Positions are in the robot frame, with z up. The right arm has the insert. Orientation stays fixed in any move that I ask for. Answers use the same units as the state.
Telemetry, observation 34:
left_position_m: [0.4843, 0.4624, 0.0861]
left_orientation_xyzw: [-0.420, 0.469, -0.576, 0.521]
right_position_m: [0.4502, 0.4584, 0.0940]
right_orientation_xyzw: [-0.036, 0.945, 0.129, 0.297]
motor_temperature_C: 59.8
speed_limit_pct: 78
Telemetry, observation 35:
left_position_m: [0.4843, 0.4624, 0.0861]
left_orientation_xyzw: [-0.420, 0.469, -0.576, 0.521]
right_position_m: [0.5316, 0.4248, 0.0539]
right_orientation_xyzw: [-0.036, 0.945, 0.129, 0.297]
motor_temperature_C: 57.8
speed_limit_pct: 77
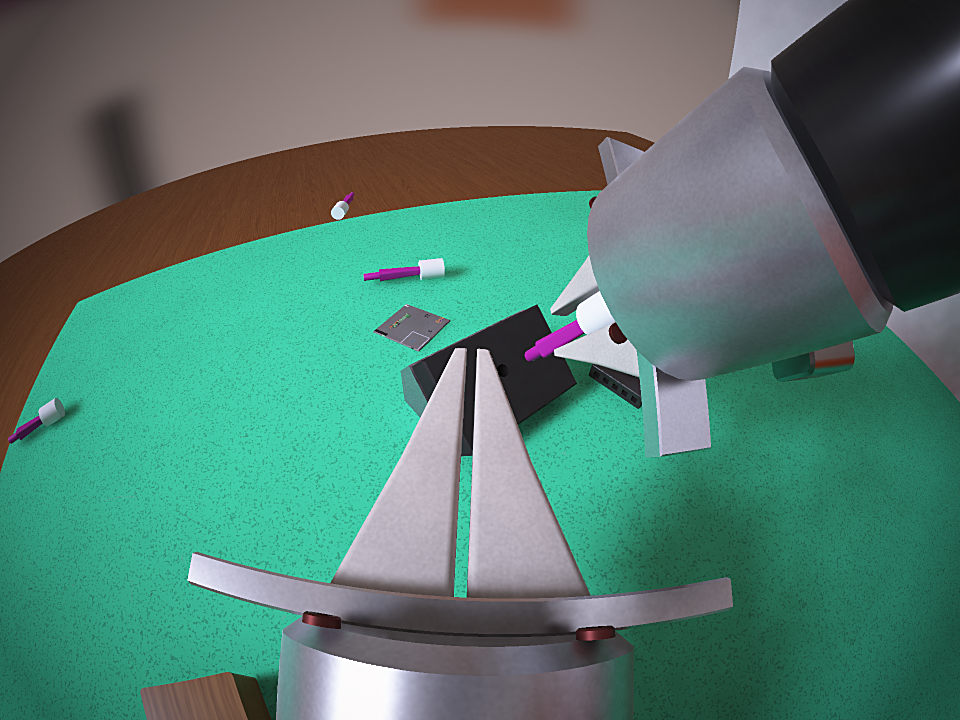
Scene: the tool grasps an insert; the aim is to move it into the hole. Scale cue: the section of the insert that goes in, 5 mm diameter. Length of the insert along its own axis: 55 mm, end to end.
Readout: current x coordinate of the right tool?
0.5316 m
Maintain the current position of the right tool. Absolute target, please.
[0.5316, 0.4248, 0.0539]
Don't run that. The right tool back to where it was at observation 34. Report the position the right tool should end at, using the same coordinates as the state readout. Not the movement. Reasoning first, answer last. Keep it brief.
Now at [0.5316, 0.4248, 0.0539]
Move by [-0.0814, 0.0336, 0.0401]
x: 0.5316 - 0.0814 = 0.4502
y: 0.4248 + 0.0336 = 0.4584
z: 0.0539 + 0.0401 = 0.0940
Answer: [0.4502, 0.4584, 0.0940]
